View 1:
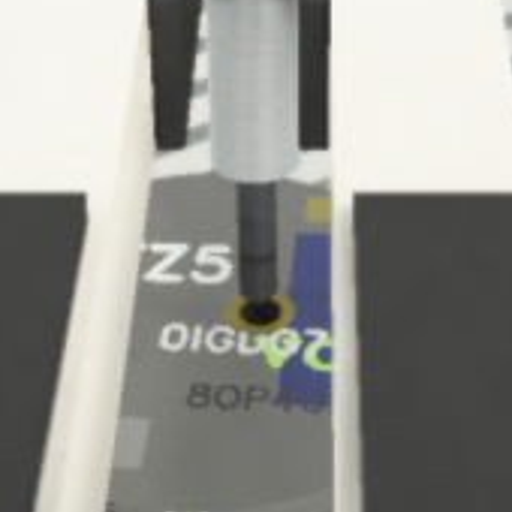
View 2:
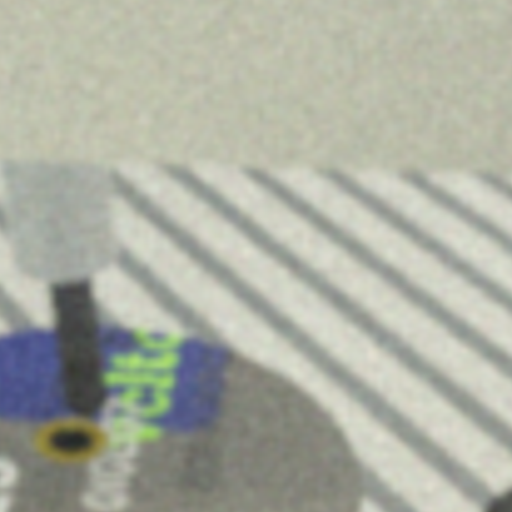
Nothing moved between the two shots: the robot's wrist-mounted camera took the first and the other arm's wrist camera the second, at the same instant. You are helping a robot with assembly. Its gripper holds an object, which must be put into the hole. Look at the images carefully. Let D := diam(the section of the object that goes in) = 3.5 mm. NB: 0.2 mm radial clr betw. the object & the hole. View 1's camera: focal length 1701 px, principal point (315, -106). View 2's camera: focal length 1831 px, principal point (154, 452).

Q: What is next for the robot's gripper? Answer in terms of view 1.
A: Swing the object's top 6° towards the camera, pivoting on its bottom. Move the object 1.4 mm away from the camera. Then push it straight in.
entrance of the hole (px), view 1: (260, 312)
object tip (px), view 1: (258, 294)
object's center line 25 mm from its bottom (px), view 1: (254, 44)
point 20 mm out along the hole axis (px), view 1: (257, 132)
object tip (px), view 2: (88, 408)
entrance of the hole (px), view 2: (71, 440)
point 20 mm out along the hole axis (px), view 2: (65, 221)
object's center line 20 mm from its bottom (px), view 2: (56, 183)
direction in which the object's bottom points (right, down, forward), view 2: [0.10, 0.81, 0.58]
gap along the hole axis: 3.3 mm
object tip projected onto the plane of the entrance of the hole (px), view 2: (88, 442)
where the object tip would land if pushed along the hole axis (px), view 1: (259, 322)

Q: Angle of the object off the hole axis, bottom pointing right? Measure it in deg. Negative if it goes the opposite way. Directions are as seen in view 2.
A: +6
